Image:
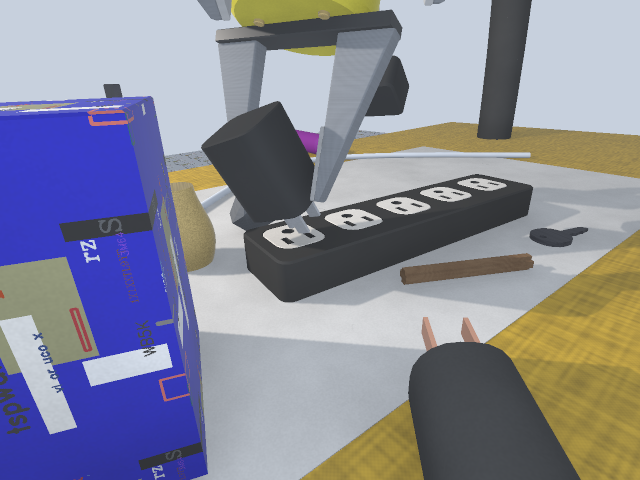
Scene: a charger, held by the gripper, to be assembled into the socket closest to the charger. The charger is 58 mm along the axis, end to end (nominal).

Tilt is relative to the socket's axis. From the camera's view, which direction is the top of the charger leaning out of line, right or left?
Left
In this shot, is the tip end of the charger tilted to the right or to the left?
It's tilted to the right.
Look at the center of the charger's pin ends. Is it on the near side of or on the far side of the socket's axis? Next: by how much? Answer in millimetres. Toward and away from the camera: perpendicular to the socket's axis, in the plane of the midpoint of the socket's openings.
near side, 2.9 mm
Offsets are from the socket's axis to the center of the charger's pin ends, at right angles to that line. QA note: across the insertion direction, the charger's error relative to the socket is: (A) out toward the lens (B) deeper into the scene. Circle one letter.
A
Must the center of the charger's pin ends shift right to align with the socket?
no
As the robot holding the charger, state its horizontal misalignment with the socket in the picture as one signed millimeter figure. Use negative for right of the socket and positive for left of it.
-4.9 mm
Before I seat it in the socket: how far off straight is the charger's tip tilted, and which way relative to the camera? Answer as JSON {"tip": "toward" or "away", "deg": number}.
{"tip": "away", "deg": 10}
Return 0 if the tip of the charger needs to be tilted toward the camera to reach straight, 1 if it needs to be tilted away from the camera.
0
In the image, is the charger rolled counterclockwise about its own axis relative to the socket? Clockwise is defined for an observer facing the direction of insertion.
yes
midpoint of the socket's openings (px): [293, 234]
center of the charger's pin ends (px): [302, 225]
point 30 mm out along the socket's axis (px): [289, 178]
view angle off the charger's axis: 62°
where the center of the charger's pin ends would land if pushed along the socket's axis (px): [302, 236]
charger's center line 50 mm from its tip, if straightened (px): [297, 122]
